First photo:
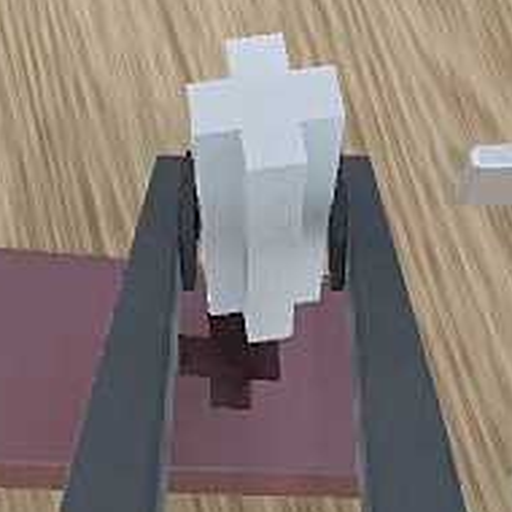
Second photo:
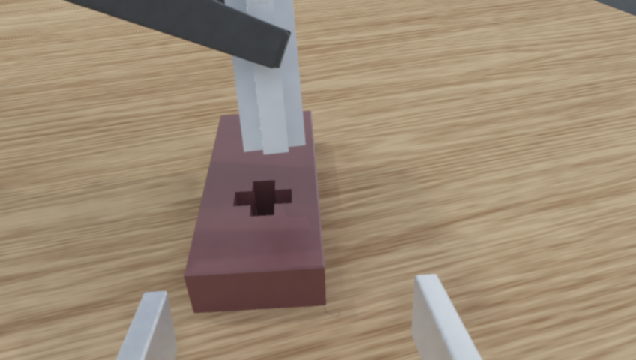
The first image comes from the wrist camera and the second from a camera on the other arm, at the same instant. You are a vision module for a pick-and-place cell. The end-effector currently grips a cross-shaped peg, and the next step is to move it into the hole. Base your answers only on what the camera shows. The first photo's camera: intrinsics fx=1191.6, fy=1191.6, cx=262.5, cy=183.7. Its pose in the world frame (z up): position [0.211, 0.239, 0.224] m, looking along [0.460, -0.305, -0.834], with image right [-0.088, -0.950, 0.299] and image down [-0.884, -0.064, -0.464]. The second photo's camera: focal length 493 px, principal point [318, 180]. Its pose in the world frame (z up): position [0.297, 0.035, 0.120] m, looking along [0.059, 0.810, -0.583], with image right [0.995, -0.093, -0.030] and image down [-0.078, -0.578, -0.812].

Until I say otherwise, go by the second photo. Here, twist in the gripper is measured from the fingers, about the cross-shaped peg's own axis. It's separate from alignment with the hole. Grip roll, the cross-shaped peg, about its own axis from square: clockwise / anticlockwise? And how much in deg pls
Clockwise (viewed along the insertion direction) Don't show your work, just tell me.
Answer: 9° anticlockwise
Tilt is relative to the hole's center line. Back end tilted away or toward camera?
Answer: away
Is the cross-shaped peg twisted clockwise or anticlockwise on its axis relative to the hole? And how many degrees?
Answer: 6° anticlockwise
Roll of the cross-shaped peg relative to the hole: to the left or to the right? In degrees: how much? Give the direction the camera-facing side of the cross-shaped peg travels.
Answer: 6° right
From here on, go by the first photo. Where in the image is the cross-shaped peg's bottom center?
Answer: [261, 288]
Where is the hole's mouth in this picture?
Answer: [229, 357]
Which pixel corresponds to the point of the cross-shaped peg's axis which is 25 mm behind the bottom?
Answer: [262, 231]
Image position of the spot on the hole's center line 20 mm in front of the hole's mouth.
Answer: [260, 319]
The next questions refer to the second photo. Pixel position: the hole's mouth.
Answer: [263, 197]
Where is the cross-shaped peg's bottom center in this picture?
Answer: [274, 145]
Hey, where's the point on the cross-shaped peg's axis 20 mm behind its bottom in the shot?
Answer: [267, 83]
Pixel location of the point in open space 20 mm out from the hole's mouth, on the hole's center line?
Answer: [257, 149]
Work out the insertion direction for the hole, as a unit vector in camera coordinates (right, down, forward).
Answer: [0.03, 0.81, 0.58]
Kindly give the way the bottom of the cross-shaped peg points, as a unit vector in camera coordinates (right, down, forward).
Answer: [0.08, 0.94, 0.32]
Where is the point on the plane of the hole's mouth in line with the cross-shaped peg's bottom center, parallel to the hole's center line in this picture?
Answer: [279, 196]
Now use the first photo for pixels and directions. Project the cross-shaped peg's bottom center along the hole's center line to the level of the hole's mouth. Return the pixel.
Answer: [229, 330]
